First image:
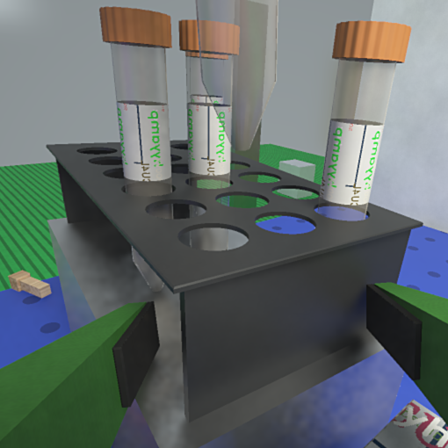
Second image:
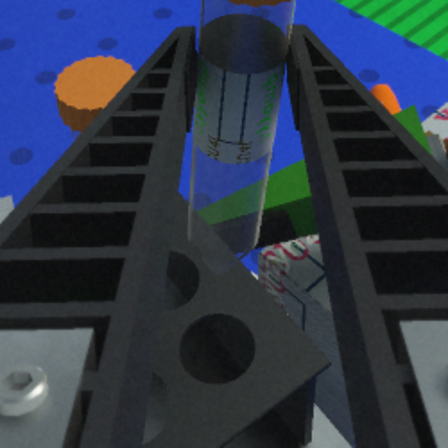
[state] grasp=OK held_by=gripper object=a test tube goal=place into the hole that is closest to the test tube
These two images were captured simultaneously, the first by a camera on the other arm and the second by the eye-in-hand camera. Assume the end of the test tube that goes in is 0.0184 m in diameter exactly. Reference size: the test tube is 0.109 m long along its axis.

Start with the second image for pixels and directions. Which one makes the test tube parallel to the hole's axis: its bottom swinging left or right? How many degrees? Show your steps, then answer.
Bottom at (219, 267)
50 mm back along its center line: (232, 144)
If it were straight, that would be at (212, 133)
The difference has a component of 19.5 px right
At about 4.35 px/mm, that's 19.5 / 4.35 = 4.5 mm
Its rear end leans asin(4.5 / 50) = 5° that way, so its bottom points left
Answer: Right, 5 deg
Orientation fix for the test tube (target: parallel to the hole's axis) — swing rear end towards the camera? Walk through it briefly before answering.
If it were straight, the test tube would be seen about 36° from end-on
It's seen about 33° from end-on
Its rear end leans 36 - 33 = 3° towards the camera, so its bottom points away from the camera
Answer: No
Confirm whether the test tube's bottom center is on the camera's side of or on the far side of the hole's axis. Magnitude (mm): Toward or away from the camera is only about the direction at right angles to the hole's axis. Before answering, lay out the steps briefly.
The second image: bottom at (219, 267), hole at (217, 347)
The first image: bottom at (241, 148), hole at (213, 235)
Let g be the gap along the axis, d the offset away from the second image's camera, and s the offset to the right in the second image
s ≈ 1.7 mm
In the second image it looks 20.0 mm out along the axis: 0.52 g + 0.86 d - 0.01 s = 20.0
In the first image it looks 23.6 mm out along the axis: 0.92 g - 0.03 d - 0.39 s = 23.6
Solving: g = 26.6 mm, d = 7.2 mm
Answer: Far side, 7.2 mm
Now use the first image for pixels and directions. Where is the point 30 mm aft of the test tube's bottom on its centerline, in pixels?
(237, 14)
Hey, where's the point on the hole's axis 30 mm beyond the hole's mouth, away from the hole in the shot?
(214, 132)
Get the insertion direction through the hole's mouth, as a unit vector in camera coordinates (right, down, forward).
[-0.07, 0.89, 0.45]
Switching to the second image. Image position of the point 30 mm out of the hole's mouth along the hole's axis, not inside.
(213, 283)
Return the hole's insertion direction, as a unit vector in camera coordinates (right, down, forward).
[0.01, 0.80, 0.60]
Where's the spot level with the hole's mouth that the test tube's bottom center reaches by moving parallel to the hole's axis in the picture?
(222, 324)
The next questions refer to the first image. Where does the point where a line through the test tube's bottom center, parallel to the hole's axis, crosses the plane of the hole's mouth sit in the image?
(237, 239)
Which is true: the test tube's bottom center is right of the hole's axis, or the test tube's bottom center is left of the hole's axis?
Right
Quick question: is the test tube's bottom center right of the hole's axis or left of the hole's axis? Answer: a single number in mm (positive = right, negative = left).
7.2
